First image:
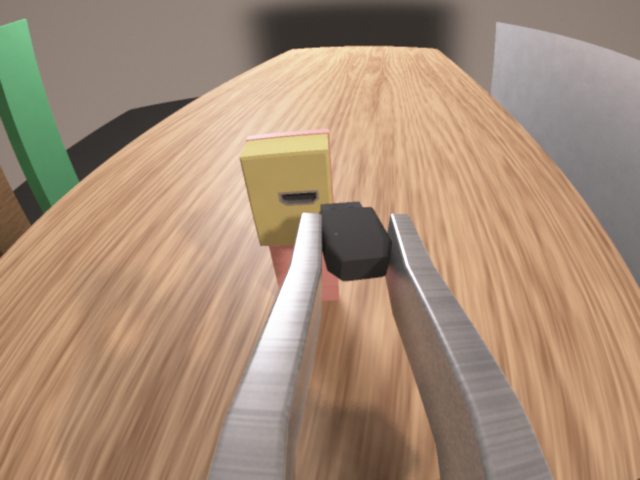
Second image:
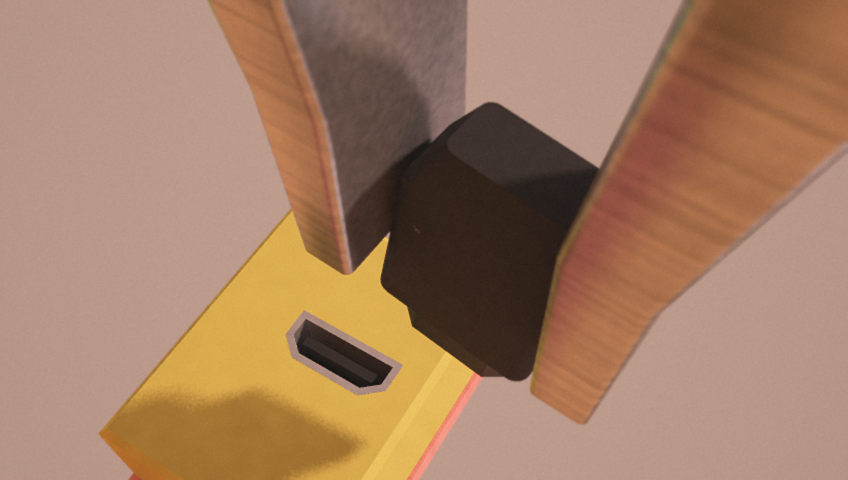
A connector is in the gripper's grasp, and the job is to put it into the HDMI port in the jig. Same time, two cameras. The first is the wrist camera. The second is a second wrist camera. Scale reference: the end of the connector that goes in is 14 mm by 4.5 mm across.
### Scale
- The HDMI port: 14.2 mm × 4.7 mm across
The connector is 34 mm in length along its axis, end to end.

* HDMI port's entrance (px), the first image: (298, 198)
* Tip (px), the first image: (339, 207)
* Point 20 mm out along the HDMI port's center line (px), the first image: (295, 228)
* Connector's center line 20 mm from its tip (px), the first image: (353, 240)
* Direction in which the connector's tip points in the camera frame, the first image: [-0.15, -0.57, 0.81]
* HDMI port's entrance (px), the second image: (338, 356)
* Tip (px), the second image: (456, 338)
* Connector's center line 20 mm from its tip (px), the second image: (494, 249)
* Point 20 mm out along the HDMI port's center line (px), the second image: (319, 277)
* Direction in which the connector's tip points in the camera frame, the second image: [-0.15, 0.52, 0.84]
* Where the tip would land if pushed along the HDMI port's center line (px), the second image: (456, 390)
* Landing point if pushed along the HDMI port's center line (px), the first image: (338, 187)
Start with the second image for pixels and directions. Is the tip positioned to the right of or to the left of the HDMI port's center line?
Right
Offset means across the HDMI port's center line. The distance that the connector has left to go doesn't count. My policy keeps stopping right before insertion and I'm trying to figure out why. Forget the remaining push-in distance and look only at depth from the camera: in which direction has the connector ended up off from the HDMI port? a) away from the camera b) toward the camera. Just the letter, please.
b
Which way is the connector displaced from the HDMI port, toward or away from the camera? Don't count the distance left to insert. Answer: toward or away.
toward
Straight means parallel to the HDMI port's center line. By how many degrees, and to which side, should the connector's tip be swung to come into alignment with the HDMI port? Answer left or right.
10 degrees, right
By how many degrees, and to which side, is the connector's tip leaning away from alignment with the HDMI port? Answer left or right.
10 degrees, left
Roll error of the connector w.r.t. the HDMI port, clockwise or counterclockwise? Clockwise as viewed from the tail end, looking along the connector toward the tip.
Clockwise
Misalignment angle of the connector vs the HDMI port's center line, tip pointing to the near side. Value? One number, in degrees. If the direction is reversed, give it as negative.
-3
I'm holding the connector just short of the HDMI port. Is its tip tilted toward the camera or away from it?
Away from the camera.
